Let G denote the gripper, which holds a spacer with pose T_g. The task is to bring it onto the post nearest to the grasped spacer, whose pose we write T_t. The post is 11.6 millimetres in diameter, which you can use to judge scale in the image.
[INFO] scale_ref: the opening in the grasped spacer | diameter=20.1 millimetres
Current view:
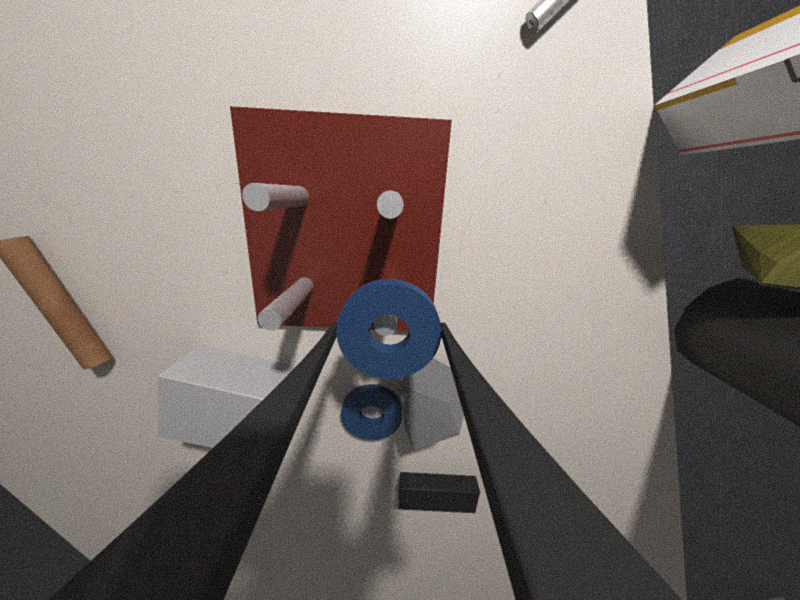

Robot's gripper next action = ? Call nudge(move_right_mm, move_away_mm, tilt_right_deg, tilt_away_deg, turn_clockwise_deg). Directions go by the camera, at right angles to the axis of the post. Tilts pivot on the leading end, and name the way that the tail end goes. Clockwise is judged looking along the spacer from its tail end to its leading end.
nudge(-2.1, 0.2, 0, 0, 0)
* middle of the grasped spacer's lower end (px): (389, 326)
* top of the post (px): (385, 325)
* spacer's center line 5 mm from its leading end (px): (389, 331)
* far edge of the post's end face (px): (384, 335)
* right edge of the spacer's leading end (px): (438, 331)
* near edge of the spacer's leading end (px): (394, 279)
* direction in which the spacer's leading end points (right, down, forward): [0.00, -0.34, 0.94]
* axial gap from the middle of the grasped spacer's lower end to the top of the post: 1.1 mm
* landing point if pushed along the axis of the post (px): (389, 325)
